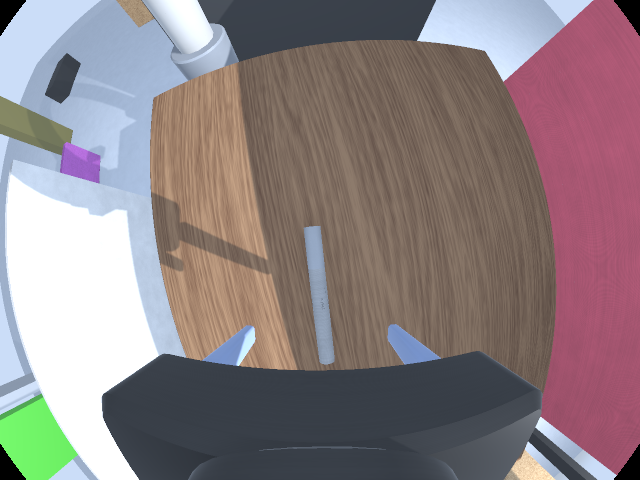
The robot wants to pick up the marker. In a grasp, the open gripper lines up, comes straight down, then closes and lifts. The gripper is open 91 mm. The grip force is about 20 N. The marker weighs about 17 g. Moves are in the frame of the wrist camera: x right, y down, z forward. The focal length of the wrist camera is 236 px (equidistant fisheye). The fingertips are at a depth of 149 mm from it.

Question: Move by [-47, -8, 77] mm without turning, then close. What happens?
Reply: A finger hits the marker on the way in.

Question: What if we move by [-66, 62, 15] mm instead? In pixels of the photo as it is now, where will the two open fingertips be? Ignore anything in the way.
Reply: [196, 381] and [296, 393]

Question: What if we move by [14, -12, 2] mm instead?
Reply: [274, 317] and [407, 314]

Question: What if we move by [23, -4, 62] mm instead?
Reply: [296, 305] and [393, 303]

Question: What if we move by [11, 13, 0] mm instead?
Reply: [271, 351] and [401, 347]
